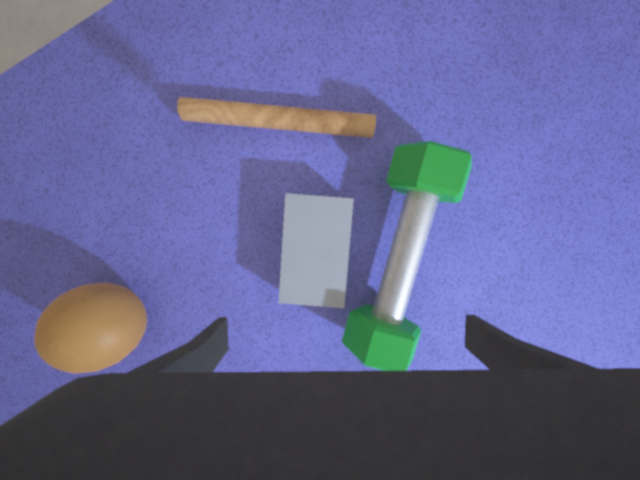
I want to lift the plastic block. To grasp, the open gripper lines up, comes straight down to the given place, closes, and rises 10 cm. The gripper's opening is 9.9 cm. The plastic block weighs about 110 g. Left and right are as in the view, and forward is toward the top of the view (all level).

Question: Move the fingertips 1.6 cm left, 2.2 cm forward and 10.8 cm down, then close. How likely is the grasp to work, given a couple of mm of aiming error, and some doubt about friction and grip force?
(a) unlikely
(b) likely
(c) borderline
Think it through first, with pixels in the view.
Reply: Open fingertips: (253, 248) and (375, 247)
Their height above the table: 1.6 cm
Way in: clear.
The fingers overlap it by 1.2 cm from their tips.
Width at the pads: 5.2 cm
Once gripped, the pads press on it about 5° from head-on.
Weight: about 110 g
Center of mass: (315, 249), 0.2 cm horizontally from the middle of where it's gripped
The pads can hold that.
Answer: b

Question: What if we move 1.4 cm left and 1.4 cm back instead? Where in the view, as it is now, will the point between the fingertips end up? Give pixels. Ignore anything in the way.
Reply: (312, 363)

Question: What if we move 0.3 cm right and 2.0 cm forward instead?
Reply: (353, 285)
